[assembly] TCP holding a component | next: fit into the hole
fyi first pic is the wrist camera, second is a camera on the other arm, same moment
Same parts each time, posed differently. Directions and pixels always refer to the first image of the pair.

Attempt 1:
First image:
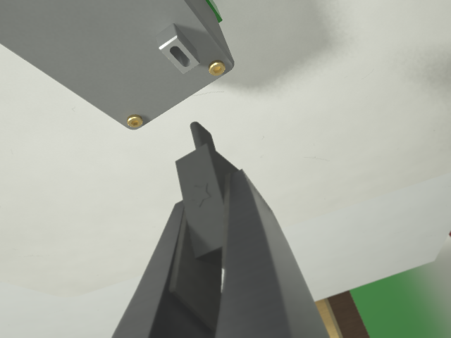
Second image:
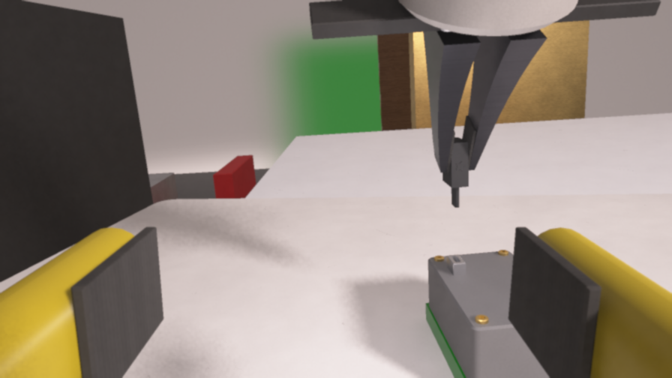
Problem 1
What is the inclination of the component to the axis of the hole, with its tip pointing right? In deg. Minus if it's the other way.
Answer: 0
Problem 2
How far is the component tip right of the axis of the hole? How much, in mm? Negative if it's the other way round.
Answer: 0.0
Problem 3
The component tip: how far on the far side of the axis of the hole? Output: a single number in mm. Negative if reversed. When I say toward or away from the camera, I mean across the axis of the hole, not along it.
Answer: 0.0
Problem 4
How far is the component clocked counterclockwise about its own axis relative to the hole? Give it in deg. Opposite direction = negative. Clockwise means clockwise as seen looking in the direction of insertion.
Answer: 0

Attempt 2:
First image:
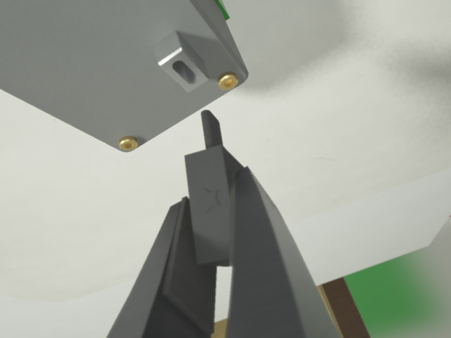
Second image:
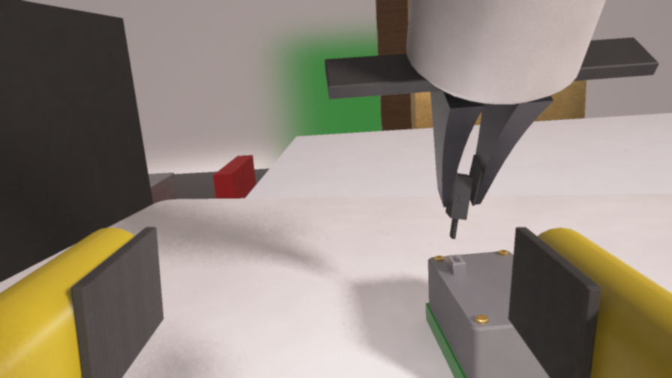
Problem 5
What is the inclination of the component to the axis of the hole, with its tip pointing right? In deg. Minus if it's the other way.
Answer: +8
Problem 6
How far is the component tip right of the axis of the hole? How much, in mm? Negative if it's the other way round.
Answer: +2.2
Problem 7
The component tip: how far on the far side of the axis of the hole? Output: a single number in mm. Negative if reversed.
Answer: +6.4
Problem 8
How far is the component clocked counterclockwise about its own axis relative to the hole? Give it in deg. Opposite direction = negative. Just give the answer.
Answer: -7

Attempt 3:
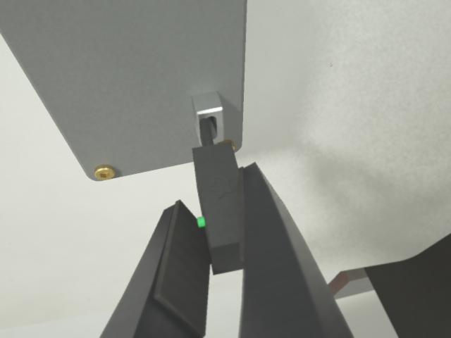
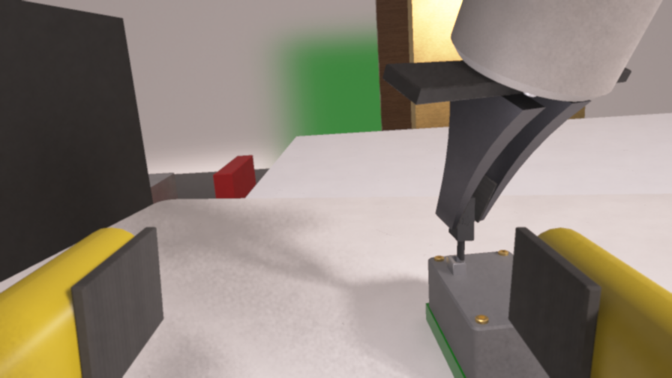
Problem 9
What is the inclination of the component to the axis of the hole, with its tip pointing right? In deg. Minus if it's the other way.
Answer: +3
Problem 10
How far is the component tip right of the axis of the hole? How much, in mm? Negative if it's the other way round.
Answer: -1.7
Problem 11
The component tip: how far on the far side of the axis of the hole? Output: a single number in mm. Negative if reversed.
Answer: -1.6
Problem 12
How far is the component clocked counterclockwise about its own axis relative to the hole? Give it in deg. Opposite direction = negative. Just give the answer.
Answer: -1
